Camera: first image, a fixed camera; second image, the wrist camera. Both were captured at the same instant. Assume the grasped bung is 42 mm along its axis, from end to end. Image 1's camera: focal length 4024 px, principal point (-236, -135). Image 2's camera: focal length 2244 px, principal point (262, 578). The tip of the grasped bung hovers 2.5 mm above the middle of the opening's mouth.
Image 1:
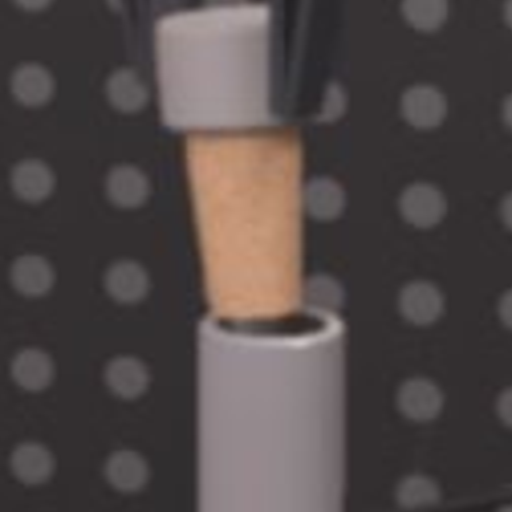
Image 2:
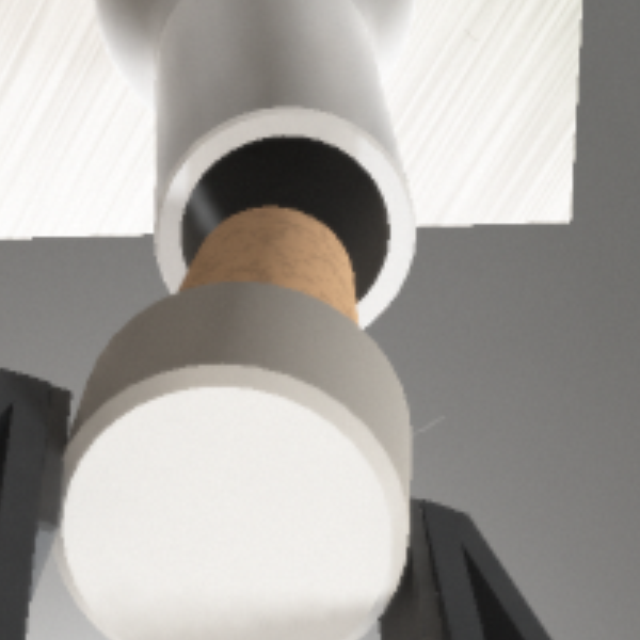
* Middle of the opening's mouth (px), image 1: (272, 323)
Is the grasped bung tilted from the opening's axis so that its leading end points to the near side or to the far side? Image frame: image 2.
Far side
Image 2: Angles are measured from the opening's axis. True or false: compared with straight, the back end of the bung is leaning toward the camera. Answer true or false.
true
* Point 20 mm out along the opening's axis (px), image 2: (298, 343)
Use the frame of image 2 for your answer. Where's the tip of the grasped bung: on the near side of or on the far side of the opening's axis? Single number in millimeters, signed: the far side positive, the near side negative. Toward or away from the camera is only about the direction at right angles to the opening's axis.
3
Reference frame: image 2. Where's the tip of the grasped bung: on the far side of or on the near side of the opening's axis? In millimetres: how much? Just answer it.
Far side, 3 mm
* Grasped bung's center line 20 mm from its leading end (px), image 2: (253, 390)
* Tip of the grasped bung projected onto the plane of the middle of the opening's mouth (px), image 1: (255, 326)
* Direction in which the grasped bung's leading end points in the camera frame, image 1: [0.09, 0.99, 0.07]
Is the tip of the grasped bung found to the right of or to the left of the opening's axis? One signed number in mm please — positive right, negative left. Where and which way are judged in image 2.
-1
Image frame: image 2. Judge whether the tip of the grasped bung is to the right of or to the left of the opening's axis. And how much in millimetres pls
Left, 1 mm
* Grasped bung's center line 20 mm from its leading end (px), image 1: (245, 169)
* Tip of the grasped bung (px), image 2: (272, 284)
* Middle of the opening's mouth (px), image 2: (285, 236)
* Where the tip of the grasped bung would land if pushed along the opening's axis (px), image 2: (271, 271)
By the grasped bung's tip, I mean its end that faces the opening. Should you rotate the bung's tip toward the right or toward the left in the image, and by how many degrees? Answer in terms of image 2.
Toward the left, 6°
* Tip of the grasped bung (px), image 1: (256, 309)
